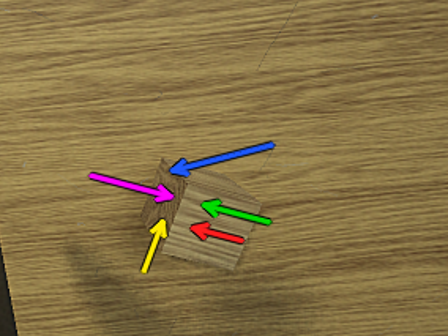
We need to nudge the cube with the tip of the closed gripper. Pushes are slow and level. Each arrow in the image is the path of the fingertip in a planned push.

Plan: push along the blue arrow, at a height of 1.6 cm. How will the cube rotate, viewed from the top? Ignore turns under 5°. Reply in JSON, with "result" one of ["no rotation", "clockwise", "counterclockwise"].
{"result": "counterclockwise"}

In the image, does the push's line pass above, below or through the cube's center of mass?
Above it

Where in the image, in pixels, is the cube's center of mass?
(195, 210)
